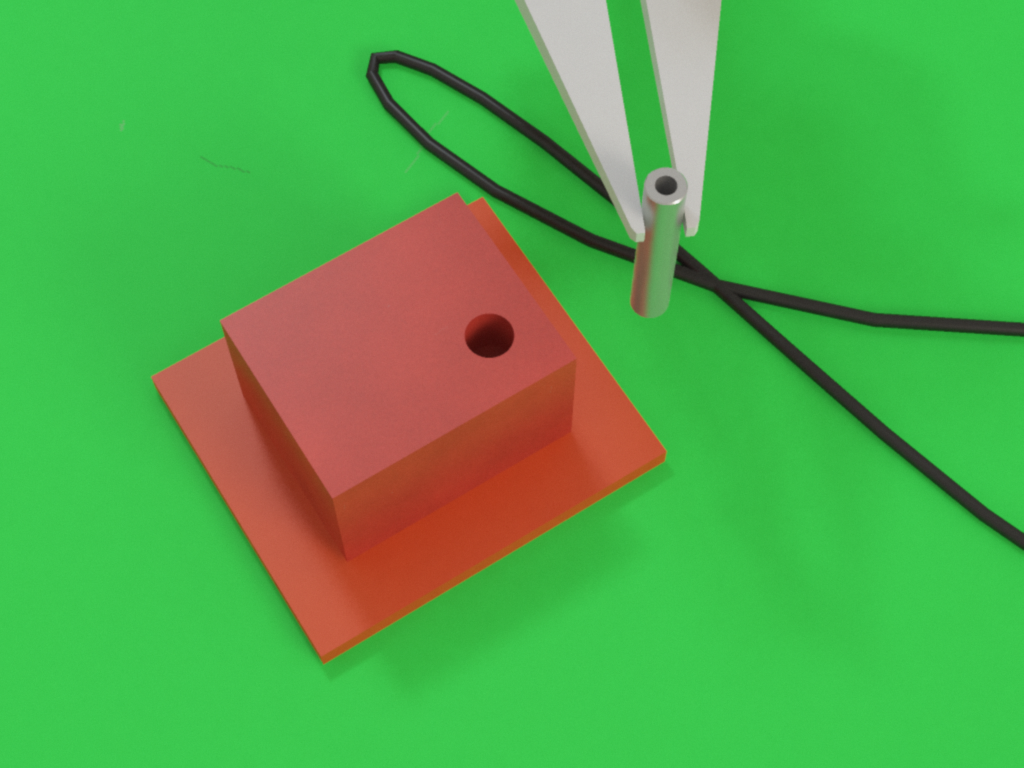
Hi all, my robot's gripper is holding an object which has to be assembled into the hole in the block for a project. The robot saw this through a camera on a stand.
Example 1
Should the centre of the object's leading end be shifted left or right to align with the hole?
Left
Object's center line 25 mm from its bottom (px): (657, 247)
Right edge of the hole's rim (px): (514, 337)

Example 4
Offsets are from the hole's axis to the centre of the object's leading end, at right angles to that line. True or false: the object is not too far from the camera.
False
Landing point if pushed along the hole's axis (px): (648, 308)
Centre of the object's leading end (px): (649, 300)
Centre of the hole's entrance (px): (489, 335)
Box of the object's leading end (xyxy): [629, 283, 668, 318]
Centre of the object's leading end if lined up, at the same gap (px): (489, 327)
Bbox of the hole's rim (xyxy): [464, 313, 514, 357]
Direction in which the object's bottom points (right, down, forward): [0.00, 0.42, 0.91]
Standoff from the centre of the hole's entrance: 4.0 mm

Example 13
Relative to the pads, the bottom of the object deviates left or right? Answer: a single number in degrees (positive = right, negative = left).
0
